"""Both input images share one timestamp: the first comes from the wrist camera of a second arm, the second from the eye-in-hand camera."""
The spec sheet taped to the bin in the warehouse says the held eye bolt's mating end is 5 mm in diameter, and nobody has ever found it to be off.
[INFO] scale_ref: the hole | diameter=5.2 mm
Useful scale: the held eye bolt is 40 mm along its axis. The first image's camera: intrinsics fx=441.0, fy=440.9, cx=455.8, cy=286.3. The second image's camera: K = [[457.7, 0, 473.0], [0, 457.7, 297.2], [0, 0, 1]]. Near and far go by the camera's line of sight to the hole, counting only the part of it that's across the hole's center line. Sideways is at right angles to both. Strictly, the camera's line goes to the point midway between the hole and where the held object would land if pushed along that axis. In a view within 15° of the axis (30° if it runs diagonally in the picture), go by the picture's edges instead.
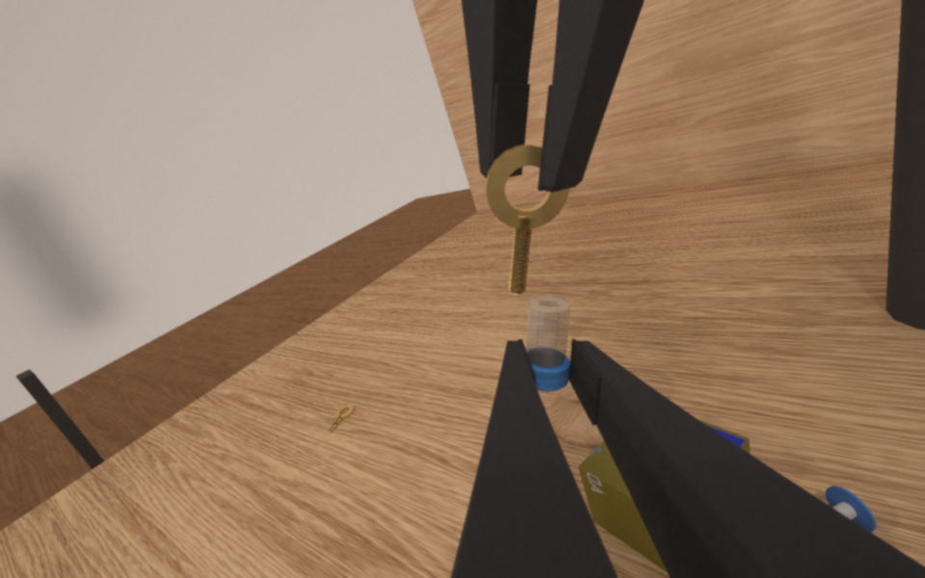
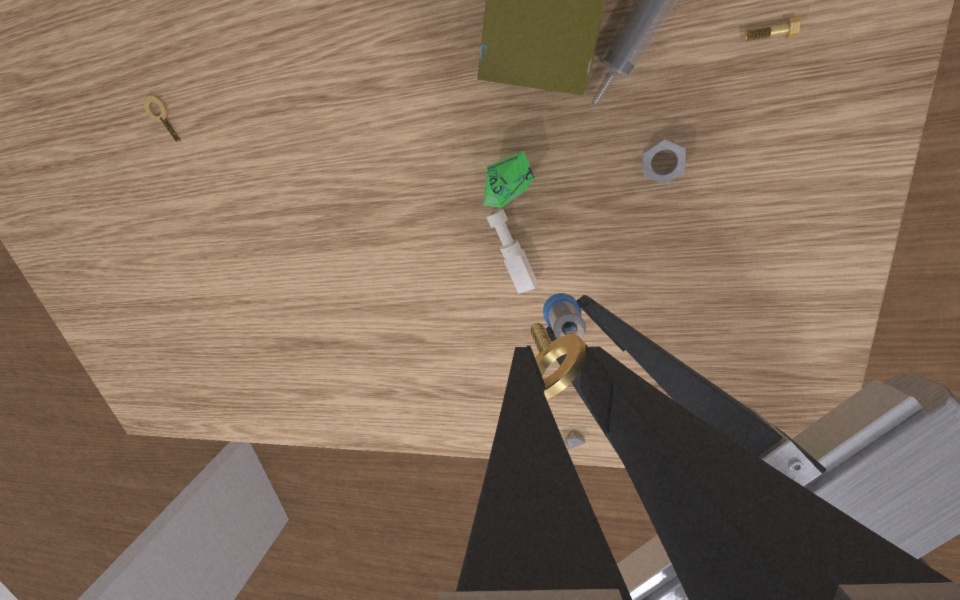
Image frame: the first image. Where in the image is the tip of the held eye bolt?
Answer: x=516, y=291
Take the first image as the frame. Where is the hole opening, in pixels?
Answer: x=549, y=302
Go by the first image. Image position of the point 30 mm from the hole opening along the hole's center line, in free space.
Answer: x=558, y=190
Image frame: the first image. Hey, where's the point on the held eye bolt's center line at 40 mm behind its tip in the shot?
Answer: x=531, y=146
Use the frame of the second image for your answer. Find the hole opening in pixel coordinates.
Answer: x=569, y=328
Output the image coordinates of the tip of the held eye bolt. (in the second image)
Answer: x=537, y=329
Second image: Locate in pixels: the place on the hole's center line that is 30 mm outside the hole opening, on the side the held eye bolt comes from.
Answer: x=585, y=362
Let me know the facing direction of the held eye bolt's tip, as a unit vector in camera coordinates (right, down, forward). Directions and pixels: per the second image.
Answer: [-0.02, -0.28, 0.96]
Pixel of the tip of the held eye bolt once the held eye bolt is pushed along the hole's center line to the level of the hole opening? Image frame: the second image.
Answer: x=537, y=328
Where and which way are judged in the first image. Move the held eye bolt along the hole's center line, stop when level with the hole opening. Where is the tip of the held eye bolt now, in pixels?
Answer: x=516, y=292
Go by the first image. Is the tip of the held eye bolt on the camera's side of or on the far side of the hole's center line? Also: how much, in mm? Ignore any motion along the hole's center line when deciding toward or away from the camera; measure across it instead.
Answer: far side, 6 mm
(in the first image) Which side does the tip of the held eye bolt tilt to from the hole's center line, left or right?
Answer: left
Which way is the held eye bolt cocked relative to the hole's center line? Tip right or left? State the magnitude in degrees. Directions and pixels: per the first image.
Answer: left, 3 degrees
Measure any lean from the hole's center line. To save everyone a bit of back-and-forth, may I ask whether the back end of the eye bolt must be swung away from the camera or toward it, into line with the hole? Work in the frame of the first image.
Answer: Away
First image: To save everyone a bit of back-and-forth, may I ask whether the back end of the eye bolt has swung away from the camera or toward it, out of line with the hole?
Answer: Toward
